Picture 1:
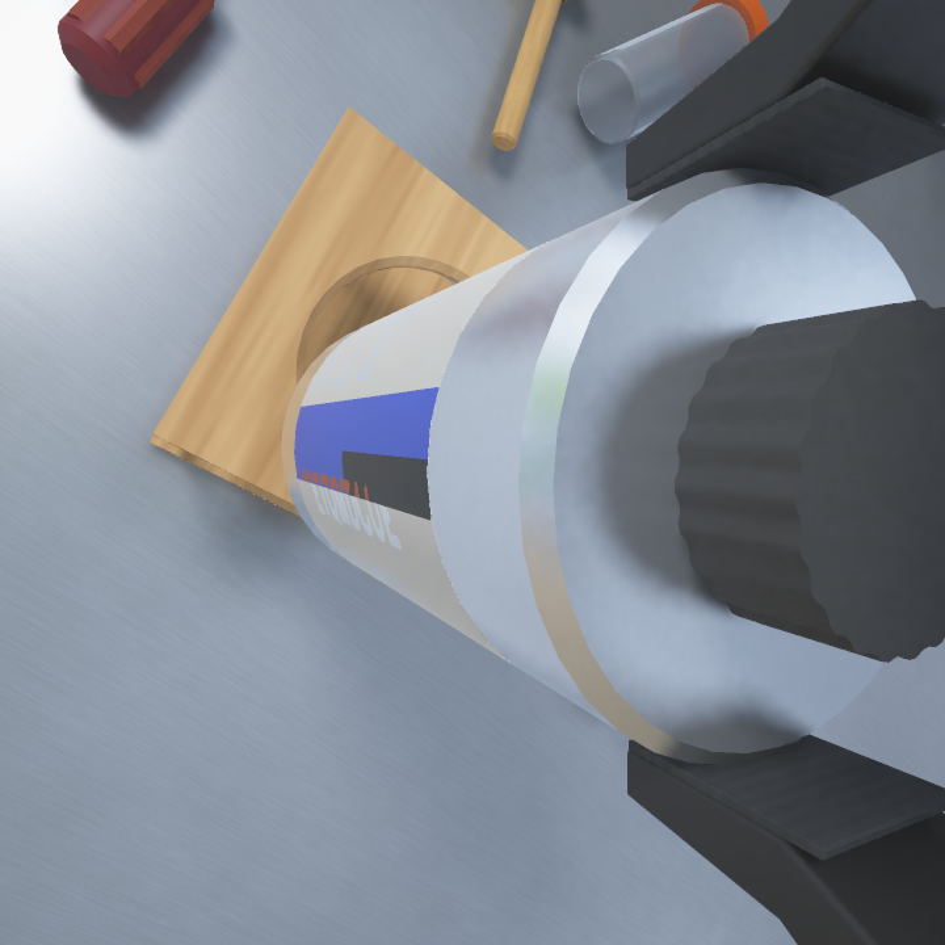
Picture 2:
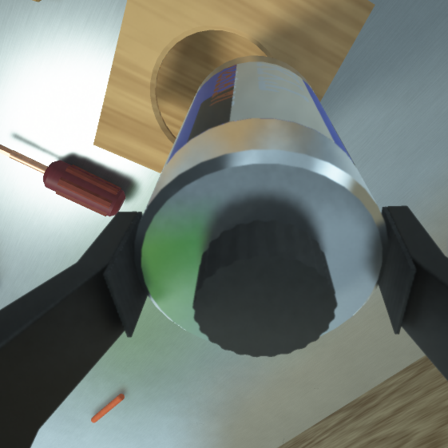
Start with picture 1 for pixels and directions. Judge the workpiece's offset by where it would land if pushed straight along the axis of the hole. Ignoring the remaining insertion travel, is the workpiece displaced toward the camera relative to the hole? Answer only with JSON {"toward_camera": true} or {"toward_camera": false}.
{"toward_camera": true}
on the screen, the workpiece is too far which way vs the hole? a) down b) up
a
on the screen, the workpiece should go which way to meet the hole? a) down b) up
b
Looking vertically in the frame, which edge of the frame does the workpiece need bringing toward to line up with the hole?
The top edge
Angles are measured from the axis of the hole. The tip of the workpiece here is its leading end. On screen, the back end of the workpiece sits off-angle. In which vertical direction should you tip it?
Up
